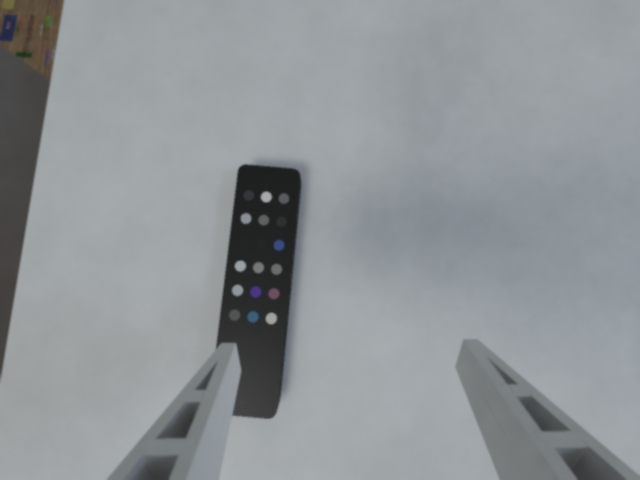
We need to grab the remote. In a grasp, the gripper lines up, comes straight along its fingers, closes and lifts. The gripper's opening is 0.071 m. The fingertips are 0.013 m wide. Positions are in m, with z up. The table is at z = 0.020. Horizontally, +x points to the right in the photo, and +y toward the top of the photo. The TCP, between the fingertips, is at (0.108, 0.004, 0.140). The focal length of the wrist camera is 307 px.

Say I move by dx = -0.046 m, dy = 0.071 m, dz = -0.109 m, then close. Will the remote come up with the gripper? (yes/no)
yes

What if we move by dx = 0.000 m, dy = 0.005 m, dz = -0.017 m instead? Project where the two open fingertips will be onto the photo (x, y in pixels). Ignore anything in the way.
(250, 331) and (438, 328)

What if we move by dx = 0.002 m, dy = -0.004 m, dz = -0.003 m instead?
(247, 367) and (461, 364)

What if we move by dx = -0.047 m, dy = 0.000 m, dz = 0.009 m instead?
(69, 365) and (314, 361)
